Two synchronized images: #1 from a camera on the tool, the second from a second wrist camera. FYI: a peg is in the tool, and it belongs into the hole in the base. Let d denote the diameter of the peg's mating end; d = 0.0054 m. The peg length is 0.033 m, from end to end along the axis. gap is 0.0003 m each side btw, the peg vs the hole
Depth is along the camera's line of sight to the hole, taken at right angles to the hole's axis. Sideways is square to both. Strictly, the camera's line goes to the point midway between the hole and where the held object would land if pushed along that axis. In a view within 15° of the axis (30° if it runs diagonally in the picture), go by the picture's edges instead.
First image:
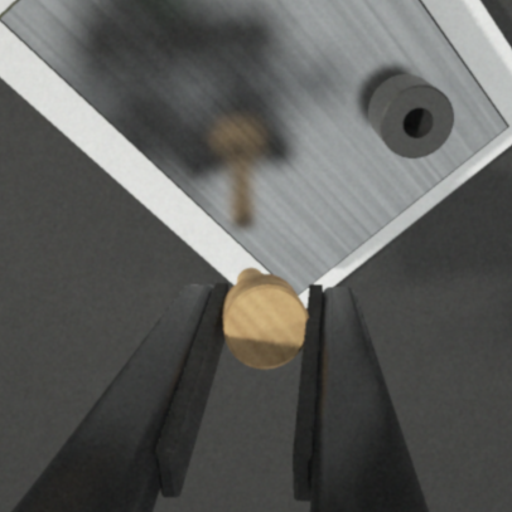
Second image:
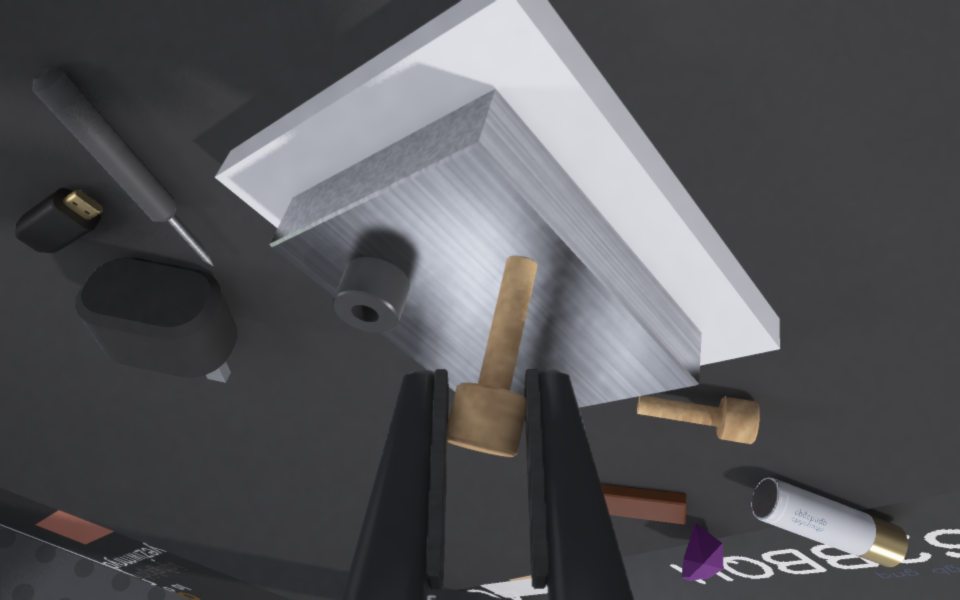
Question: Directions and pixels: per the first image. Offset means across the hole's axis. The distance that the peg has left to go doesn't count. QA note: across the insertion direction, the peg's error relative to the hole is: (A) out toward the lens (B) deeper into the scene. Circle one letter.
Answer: B

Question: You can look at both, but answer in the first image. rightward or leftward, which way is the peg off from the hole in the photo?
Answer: leftward

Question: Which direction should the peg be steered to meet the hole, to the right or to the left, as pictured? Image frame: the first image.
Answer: It should be steered to the right.

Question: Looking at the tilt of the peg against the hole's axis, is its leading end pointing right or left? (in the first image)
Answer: Left

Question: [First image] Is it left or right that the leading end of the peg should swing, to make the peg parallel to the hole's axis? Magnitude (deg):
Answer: 9° right

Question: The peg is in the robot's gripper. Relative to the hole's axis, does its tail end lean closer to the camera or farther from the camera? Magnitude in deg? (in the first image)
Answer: 18° closer

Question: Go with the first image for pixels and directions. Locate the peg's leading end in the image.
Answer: (250, 281)

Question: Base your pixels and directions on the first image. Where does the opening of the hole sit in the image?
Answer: (418, 123)

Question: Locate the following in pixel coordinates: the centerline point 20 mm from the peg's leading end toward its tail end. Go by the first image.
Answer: (259, 306)

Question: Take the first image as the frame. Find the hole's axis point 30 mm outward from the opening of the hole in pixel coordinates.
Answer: (485, 184)

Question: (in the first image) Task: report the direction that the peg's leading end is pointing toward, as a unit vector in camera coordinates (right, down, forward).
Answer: [-0.19, -0.02, 0.98]

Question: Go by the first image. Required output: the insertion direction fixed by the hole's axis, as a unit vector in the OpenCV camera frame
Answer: [-0.17, -0.37, 0.91]

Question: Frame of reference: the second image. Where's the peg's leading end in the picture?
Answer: (522, 261)

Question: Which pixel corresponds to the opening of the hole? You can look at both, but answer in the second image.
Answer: (365, 313)

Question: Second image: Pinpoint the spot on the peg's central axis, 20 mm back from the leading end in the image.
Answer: (497, 372)

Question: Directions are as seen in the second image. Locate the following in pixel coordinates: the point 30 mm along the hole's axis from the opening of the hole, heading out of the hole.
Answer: (317, 440)

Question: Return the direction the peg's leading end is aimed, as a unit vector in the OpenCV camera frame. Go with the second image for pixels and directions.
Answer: [0.22, -0.94, 0.26]

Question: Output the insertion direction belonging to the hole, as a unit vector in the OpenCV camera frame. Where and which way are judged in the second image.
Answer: [0.21, -0.79, 0.58]

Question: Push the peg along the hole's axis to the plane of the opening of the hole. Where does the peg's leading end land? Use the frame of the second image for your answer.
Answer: (525, 248)

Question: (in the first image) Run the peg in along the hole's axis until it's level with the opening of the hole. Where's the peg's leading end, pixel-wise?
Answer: (249, 273)

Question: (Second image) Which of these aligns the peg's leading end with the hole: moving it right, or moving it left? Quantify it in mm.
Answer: 25.4 mm left

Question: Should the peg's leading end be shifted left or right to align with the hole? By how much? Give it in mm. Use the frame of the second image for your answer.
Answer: 25.4 mm left
